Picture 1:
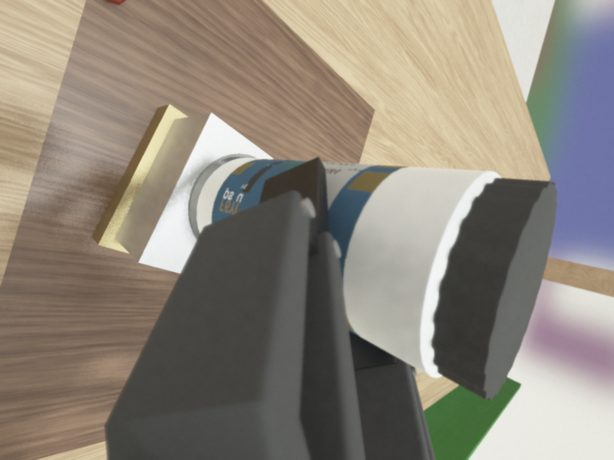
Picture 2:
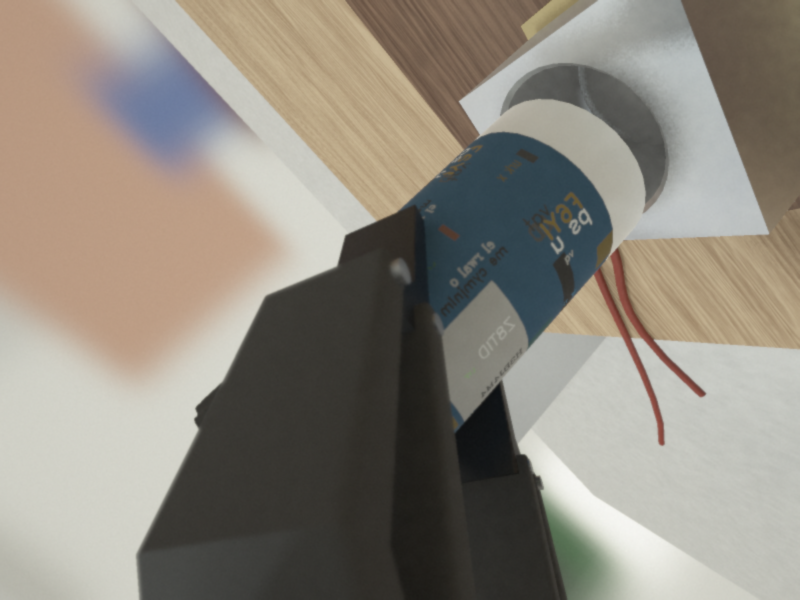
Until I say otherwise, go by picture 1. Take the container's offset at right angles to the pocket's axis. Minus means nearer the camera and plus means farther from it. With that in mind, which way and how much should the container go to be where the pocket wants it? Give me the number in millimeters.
+3 mm
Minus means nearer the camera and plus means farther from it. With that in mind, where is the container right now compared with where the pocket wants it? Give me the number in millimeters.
-3 mm
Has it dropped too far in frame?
Yes
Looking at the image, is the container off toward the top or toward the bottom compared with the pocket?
It's off toward the bottom of the image.
